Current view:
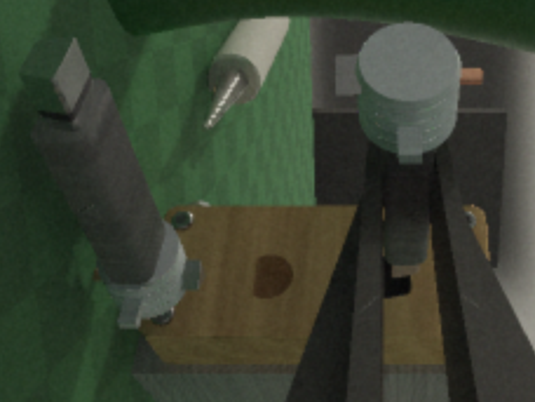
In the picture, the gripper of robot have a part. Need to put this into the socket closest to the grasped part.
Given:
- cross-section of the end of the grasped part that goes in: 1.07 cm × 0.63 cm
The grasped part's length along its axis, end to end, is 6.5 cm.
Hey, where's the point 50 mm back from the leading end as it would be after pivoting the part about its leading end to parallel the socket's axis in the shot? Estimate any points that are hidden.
(407, 121)
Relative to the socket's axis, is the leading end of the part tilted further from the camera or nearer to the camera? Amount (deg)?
0 degrees
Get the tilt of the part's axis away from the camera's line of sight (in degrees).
28 degrees
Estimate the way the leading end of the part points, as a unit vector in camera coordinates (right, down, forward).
[0.00, 0.59, 0.80]
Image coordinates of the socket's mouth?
(396, 276)
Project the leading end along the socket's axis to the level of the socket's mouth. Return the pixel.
(404, 279)
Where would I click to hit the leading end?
(404, 257)
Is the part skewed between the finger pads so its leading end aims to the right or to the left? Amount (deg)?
0 degrees
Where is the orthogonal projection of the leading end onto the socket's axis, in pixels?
(396, 255)
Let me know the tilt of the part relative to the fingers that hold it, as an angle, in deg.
61 degrees
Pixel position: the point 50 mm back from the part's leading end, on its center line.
(407, 121)
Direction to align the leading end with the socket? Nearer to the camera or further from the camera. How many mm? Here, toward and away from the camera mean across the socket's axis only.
Further, 0.7 mm
